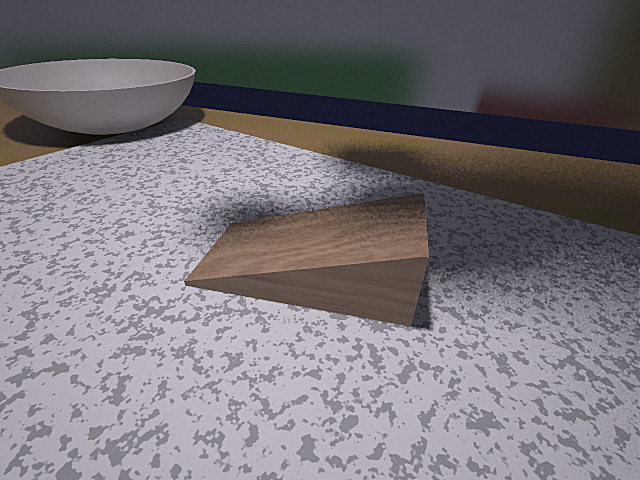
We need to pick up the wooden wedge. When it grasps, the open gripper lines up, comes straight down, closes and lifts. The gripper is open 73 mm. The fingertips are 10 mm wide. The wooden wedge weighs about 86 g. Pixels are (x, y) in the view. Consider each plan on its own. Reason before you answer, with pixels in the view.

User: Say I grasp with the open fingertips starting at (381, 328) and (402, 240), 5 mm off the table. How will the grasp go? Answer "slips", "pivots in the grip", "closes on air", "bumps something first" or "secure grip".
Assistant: Way in: clear.
The fingers overlap it by 35 mm from their tips.
Width at the pads: 58 mm
Once gripped, the pads press on it about 5° from head-on.
Weight: about 86 g
Center of mass: (337, 253), 31 mm horizontally from the middle of where it's gripped
The pads can hold that.
Answer: secure grip

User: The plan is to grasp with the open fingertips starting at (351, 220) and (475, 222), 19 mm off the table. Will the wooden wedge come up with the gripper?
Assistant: Way in: a finger hits the wooden wedge at (352, 209).
Answer: No.

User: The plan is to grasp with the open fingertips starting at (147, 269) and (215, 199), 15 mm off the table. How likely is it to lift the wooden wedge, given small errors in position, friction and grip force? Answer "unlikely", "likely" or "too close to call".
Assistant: Way in: clear.
Between the pads: nothing. They close 42 mm to the side of it.
Answer: unlikely

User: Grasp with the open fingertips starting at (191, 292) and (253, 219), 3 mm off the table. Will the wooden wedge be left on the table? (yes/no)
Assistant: Way in: clear.
The fingers overlap it by 5 mm from their tips.
Width at the pads: 58 mm
Once gripped, the pads press on it head-on.
Weight: about 86 g
Center of mass: (337, 253), 63 mm horizontally from the middle of where it's gripped
The pads can hold that.
Answer: no

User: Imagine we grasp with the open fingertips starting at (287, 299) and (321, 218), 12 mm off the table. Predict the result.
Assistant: Way in: clear.
The fingers overlap it by 12 mm from their tips.
Width at the pads: 57 mm
Once gripped, the pads press on it head-on.
Weight: about 86 g
Center of mass: (337, 253), 16 mm horizontally from the middle of where it's gripped
The pads can hold that.
Answer: It's held firmly, and lifts cleanly.

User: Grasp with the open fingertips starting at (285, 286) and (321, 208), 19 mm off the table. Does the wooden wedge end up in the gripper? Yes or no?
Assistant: Way in: clear.
The fingers overlap it by 5 mm from their tips.
Width at the pads: 57 mm
Once gripped, the pads press on it head-on.
Weight: about 86 g
Center of mass: (337, 253), 16 mm horizontally from the middle of where it's gripped
The pads can hold that.
Answer: Yes
